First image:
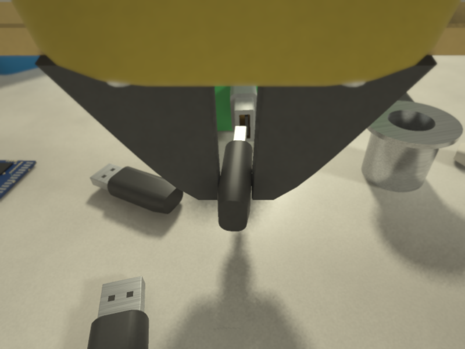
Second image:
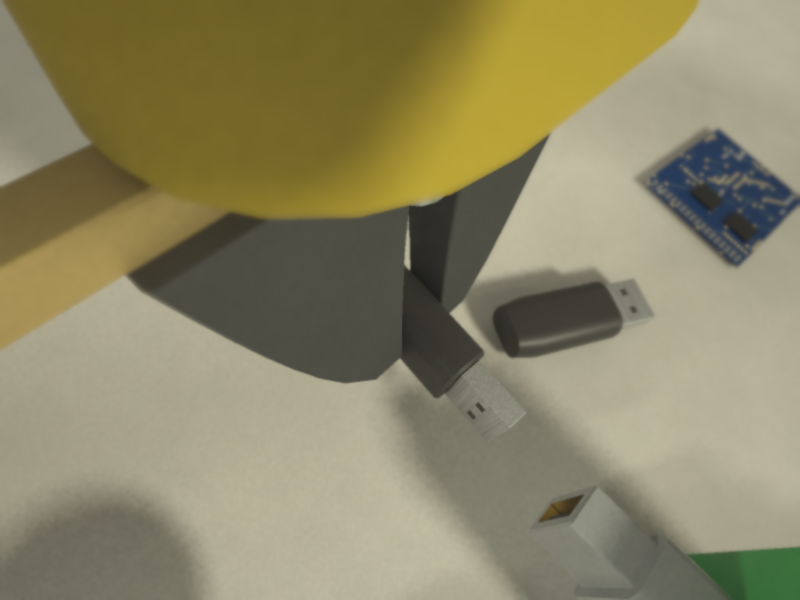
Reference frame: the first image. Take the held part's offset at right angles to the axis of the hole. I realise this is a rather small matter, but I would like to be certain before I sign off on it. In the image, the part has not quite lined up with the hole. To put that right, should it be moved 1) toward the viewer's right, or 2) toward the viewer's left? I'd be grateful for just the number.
1
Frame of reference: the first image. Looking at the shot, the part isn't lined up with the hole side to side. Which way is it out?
Left
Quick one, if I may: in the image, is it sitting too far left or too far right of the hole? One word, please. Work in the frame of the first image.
left
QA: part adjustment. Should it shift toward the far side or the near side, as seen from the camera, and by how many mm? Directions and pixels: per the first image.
Far side, 3.9 mm
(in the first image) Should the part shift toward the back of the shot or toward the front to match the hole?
Toward the back
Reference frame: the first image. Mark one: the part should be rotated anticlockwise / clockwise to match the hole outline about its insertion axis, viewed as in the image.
anticlockwise
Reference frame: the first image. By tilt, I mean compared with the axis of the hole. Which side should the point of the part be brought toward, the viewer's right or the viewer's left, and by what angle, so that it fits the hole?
The viewer's left, 4.0°
